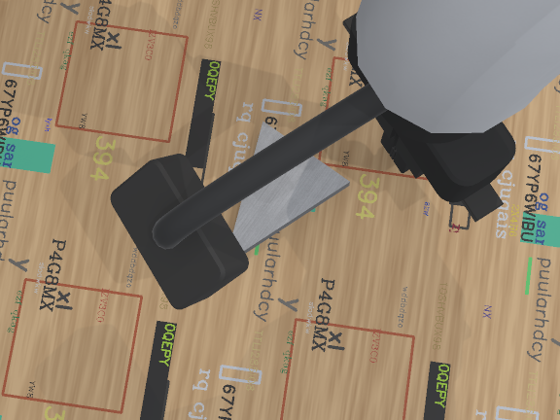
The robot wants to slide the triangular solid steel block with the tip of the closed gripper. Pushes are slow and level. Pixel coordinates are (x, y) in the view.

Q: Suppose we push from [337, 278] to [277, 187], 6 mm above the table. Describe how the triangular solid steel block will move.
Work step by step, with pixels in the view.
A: In the view, it goes mostly up.
The center of mass is at [279, 190].
The push's line passes through the center of mass.
Pushing up, through the center of mass, slides it with almost no turn.
Answer: It slides along with almost no turn.
